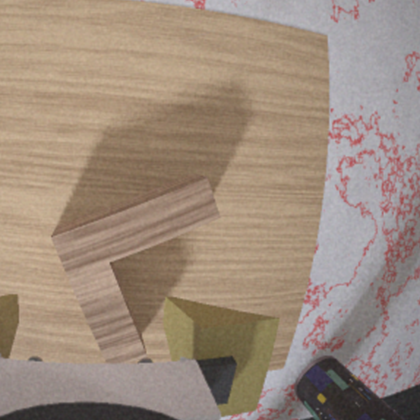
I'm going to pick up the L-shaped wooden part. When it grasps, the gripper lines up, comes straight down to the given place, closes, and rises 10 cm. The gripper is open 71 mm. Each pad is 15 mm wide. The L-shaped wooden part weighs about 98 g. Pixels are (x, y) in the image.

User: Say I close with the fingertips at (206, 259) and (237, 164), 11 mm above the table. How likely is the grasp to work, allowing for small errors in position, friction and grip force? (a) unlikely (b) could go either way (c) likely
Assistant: a
